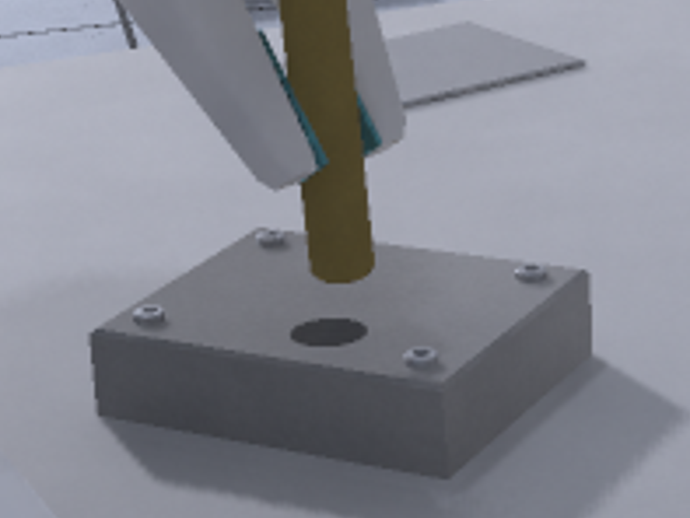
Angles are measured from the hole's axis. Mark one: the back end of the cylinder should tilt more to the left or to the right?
right

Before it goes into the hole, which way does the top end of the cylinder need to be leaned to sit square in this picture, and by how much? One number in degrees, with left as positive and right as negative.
-2°

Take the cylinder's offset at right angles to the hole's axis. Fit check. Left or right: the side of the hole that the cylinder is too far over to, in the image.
Right

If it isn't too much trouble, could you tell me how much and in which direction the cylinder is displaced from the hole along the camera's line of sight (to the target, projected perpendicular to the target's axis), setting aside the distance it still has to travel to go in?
2.4 mm toward the camera
